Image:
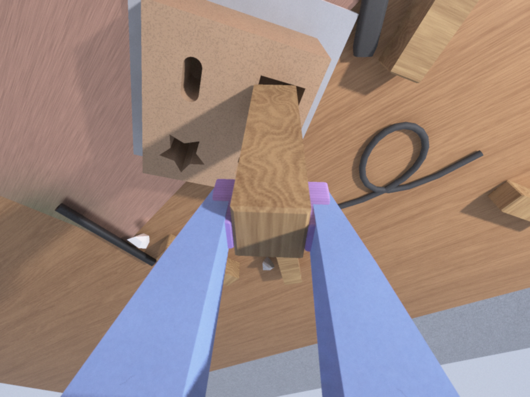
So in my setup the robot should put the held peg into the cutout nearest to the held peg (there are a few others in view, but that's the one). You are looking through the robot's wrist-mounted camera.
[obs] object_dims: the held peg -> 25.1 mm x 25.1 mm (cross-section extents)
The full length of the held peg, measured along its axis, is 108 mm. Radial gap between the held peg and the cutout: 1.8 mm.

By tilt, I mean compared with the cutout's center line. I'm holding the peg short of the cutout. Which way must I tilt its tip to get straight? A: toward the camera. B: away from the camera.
A

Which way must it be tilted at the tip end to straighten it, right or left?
left

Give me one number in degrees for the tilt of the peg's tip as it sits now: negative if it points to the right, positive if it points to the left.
-4°

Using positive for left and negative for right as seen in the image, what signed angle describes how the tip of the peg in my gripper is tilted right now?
-4°

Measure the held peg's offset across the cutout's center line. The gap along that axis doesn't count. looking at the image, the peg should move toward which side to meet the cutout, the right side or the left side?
the right side

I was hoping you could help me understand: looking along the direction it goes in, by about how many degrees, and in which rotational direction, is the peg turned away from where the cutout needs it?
16° counterclockwise

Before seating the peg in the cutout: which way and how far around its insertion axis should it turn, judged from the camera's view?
clockwise 16°

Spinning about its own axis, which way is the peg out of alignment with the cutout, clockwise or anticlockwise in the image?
It's out anticlockwise.
